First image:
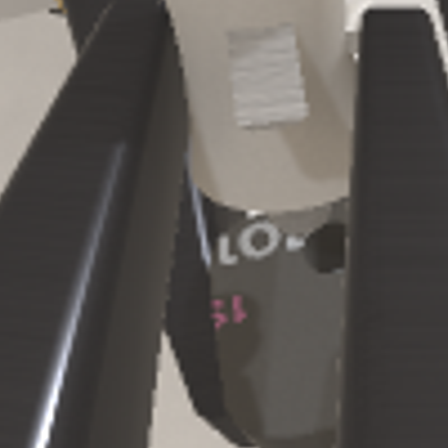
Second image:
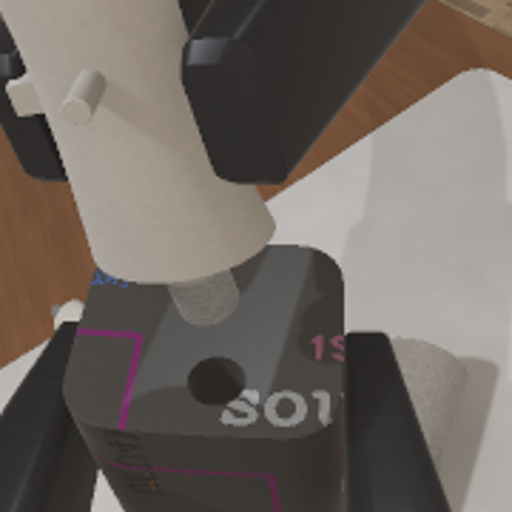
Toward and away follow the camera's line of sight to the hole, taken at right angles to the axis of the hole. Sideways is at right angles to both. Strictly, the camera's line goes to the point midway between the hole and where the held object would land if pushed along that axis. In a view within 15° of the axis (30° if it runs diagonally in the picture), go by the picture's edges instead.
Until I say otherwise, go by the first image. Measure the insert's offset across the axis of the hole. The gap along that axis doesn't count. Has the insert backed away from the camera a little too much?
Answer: No
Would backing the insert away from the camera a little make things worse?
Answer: No
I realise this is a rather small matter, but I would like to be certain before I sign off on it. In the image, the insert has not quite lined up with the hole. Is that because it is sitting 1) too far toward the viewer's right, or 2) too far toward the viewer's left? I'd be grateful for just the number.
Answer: 2
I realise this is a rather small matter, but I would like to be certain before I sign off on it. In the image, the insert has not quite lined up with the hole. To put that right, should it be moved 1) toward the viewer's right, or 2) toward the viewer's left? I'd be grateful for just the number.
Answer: 1
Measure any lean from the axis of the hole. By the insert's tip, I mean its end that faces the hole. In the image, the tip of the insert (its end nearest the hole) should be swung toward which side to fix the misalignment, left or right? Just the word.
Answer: right
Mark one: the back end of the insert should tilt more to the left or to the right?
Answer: left
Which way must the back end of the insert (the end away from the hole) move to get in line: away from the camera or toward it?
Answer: Away from the camera
